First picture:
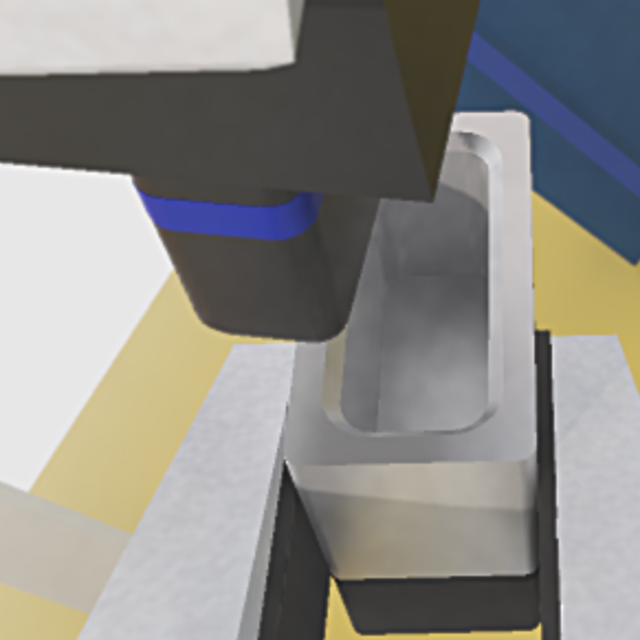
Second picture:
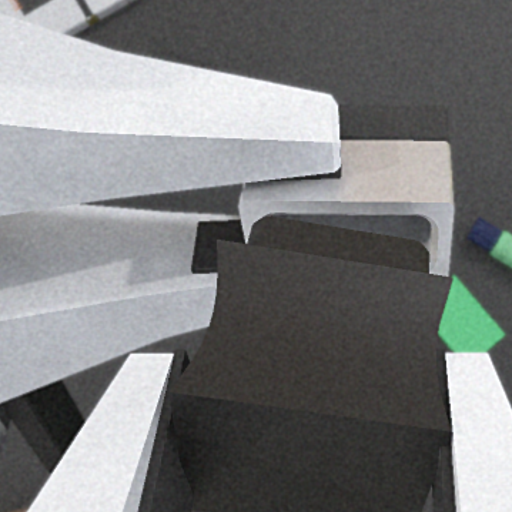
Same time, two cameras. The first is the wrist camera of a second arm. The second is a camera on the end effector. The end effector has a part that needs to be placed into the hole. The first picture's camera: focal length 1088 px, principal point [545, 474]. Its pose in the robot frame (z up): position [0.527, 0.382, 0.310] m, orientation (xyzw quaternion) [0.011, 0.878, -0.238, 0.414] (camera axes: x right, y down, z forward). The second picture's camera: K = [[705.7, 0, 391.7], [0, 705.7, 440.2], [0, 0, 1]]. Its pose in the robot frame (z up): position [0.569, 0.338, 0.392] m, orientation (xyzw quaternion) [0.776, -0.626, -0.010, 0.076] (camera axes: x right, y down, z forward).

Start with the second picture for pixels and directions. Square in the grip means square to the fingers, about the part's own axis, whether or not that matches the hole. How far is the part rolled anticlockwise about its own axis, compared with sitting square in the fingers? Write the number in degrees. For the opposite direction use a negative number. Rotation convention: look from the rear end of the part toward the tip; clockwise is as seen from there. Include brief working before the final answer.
Across its tip, its midline runs from [257, 238] to [422, 265]
Square in the fingers, that would run from [258, 248] to [423, 256]
So it's rolled about 8° clockwise
Answer: -8
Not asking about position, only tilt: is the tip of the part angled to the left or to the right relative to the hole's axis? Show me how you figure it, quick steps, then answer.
Tip at [340, 252]
30 mm back along its center line: [314, 422]
If it were straight, that would be at [326, 422]
The difference has a component of 12.1 px to the left
At about 8.73 px/mm, that's 12.1 / 8.73 = 1.4 mm
Its rear end leans asin(1.4 / 30) = 3° that way, so its tip points to the right
Answer: Right
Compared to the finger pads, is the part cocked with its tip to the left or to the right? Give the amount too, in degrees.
4° right
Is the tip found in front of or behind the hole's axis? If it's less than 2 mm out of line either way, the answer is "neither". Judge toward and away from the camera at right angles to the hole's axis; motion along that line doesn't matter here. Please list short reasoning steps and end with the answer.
The second picture: tip at [340, 252], hole at [348, 245]
The first picture: tip at [316, 186], hole at [418, 269]
Let g be the gap along the axis, d the offset away from the second picture's camera, and s the offset to the right in the second picture
s ≈ -1.1 mm
In the second picture it looks 1.0 mm out along the axis: 0.63 g + 0.78 d + 0.01 s = 1.0
In the first picture it looks 5.9 mm out along the axis: 0.68 g - 0.2 d + 0.71 s = 5.9
Solving: g = 8.2 mm, d = -5.4 mm
Answer: In front
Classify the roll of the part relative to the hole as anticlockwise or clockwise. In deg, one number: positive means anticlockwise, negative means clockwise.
-9
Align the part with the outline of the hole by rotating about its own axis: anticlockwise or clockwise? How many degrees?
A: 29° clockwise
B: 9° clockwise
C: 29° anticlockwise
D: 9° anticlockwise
D
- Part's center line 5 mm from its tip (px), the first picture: [299, 125]
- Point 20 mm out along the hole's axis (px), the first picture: [376, 13]
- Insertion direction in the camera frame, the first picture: [0.01, 0.52, 0.85]
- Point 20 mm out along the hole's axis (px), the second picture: [341, 340]
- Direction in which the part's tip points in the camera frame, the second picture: [0.06, -0.81, 0.59]
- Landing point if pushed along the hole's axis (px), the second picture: [343, 215]
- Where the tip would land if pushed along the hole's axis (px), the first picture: [339, 276]
